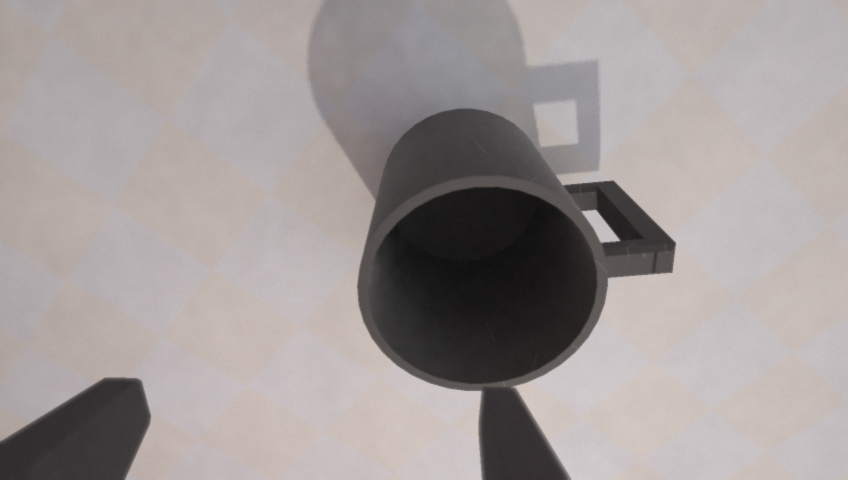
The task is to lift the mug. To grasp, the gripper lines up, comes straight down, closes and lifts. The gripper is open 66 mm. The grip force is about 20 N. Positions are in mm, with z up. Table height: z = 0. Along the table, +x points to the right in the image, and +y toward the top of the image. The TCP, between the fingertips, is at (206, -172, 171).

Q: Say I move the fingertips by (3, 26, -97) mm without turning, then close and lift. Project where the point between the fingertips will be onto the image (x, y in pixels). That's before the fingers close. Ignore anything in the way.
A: (369, 145)

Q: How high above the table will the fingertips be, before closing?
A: 74 mm

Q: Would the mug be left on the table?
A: Yes

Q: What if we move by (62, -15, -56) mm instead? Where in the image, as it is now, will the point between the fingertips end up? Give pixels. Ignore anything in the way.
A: (554, 312)

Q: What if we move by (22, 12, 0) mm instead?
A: (425, 354)

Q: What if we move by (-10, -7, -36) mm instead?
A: (304, 326)

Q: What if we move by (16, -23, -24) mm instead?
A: (403, 406)

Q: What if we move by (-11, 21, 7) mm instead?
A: (229, 338)

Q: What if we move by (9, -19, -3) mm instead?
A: (364, 458)

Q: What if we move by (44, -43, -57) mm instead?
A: (490, 380)
